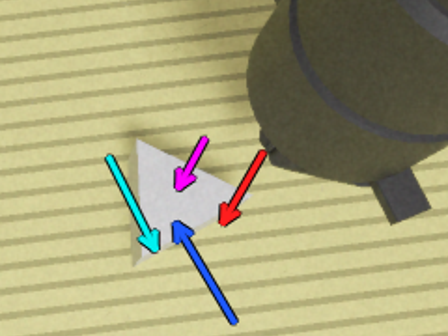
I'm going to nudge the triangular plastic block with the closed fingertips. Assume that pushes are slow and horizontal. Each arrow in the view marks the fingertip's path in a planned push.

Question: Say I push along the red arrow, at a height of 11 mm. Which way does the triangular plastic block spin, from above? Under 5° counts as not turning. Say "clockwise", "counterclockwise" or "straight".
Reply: clockwise
